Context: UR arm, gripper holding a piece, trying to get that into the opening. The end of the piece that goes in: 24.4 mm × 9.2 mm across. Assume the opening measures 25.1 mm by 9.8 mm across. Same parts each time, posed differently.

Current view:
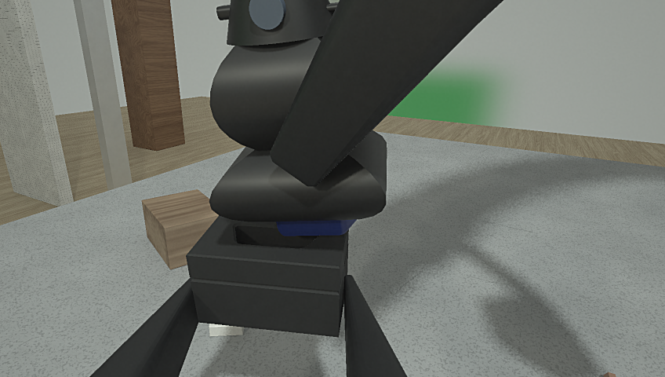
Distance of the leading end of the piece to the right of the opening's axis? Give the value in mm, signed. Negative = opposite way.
+11.3
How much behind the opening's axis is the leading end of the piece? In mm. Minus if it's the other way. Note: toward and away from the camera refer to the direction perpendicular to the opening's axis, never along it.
-2.4
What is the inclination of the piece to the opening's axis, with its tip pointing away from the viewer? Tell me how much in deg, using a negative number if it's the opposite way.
+4
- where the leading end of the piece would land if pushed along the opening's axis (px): x=315, y=237

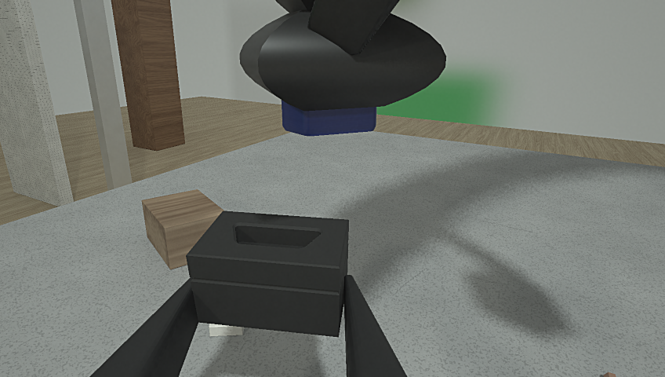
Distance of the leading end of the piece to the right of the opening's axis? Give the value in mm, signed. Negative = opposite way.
+16.6
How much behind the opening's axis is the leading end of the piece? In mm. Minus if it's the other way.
-2.1
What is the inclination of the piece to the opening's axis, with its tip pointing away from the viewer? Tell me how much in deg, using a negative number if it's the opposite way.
-4
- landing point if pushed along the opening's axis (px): x=334, y=237

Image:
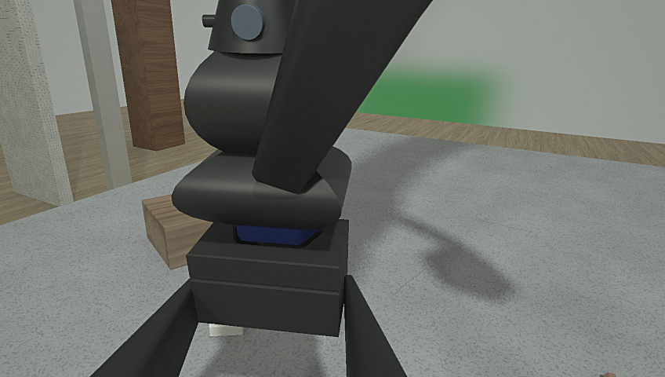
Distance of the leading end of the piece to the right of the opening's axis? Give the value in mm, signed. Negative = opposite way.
+0.1
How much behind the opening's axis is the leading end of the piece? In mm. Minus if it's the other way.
+0.2
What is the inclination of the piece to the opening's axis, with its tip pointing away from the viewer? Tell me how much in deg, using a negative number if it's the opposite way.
0
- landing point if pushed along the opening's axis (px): x=274, y=234

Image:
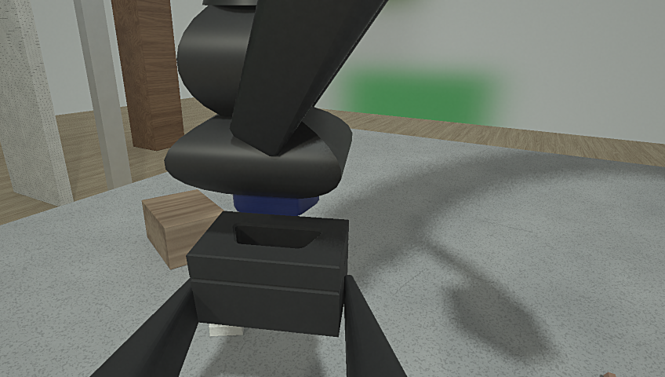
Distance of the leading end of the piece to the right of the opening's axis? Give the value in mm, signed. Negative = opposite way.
0.0
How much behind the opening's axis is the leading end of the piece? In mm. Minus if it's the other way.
0.0
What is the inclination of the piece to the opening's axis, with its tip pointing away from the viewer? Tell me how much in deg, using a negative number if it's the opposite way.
0
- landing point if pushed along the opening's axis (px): x=273, y=235

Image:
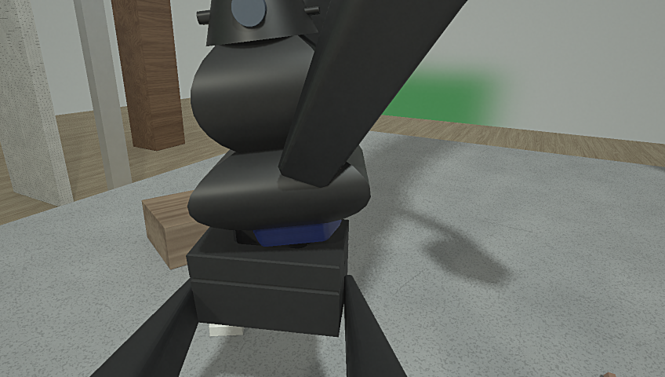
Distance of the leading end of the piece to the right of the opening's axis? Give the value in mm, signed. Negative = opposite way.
+5.9
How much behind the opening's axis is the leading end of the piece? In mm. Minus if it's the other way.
-5.4
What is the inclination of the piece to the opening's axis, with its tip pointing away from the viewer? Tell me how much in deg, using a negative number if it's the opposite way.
-4
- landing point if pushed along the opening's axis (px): x=296, y=244

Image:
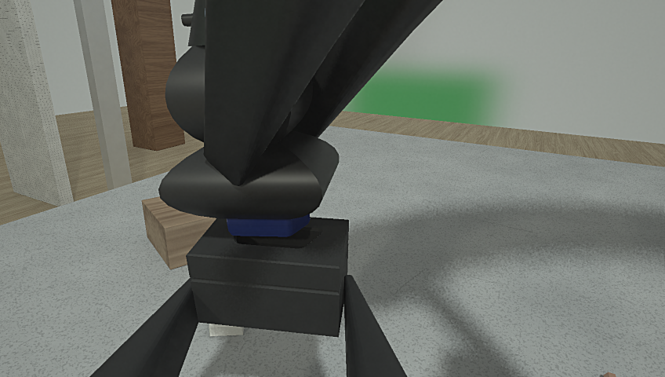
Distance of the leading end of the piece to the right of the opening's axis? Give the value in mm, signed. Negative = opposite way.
-2.3
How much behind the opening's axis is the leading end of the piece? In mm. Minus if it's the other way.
+1.9
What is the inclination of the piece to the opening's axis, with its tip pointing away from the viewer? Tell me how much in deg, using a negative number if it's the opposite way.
-4
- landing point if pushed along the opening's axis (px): x=265, y=232

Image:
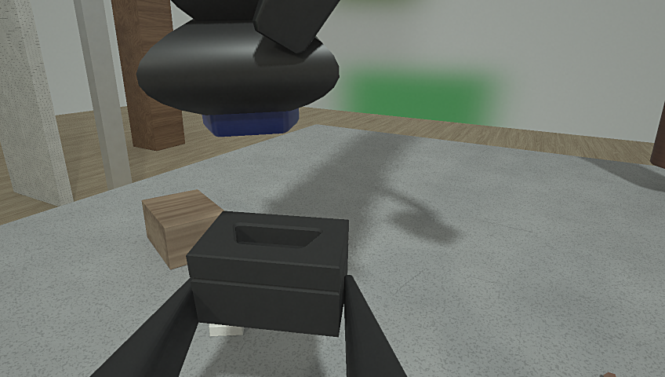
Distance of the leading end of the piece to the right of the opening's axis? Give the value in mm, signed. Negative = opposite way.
-3.7
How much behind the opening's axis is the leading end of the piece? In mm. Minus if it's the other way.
+3.2
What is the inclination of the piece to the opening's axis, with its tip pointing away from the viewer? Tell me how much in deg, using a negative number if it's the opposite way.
+3
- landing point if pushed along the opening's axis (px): x=260, y=230

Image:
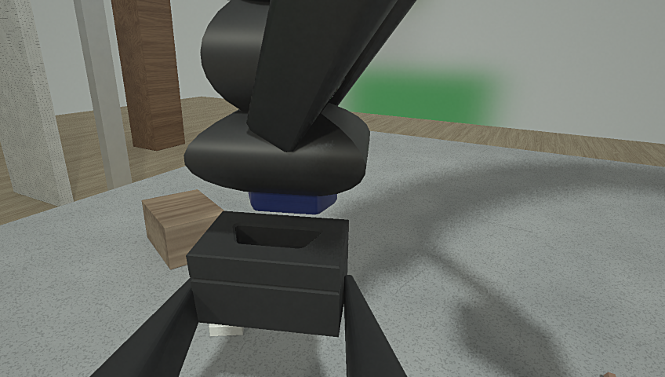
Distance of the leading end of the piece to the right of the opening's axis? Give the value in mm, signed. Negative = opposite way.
+4.6
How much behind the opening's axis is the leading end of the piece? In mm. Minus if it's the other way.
-2.2
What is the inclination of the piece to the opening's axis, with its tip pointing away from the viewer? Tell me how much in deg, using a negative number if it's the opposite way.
-2
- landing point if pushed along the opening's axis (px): x=290, y=238
